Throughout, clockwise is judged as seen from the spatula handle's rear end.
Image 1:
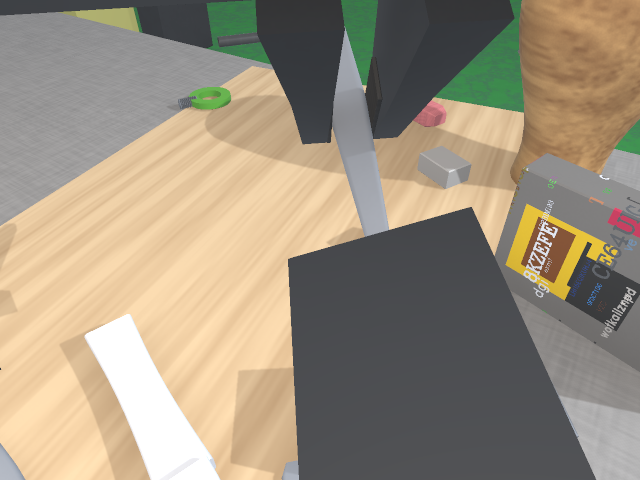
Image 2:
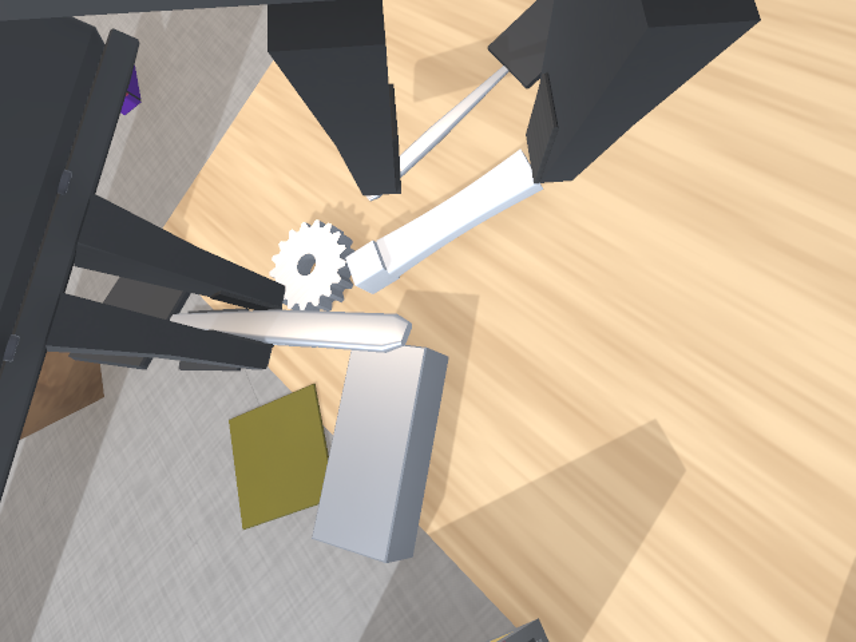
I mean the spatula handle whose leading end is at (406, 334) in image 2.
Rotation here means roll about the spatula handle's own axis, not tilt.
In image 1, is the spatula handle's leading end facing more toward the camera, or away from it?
Away

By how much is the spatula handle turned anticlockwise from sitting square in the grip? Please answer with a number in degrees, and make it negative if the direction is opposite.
17

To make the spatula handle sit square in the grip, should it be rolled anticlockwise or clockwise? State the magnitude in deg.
Clockwise, 17°
